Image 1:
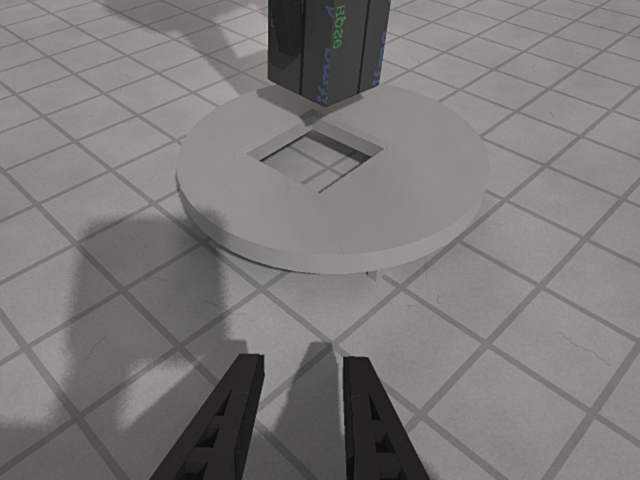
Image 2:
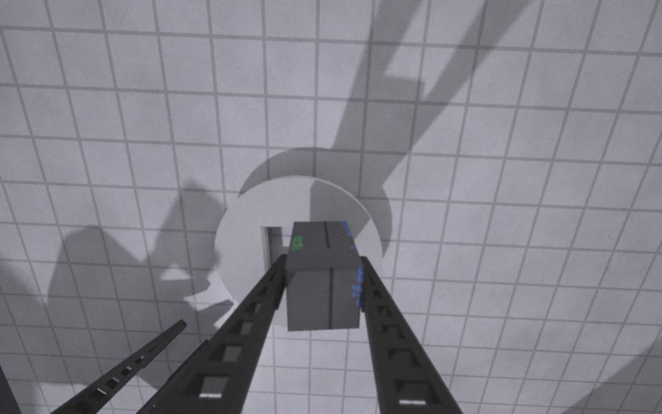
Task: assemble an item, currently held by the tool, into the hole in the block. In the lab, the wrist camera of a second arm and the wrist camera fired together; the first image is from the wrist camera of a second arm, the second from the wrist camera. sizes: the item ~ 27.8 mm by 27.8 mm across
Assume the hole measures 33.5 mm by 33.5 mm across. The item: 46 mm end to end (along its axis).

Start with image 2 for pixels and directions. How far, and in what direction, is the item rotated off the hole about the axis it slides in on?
2 degrees clockwise
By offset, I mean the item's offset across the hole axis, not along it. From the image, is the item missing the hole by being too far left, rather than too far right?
No
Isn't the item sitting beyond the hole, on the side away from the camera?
No
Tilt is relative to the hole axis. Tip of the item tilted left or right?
Left
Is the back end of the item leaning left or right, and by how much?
Right, 6°
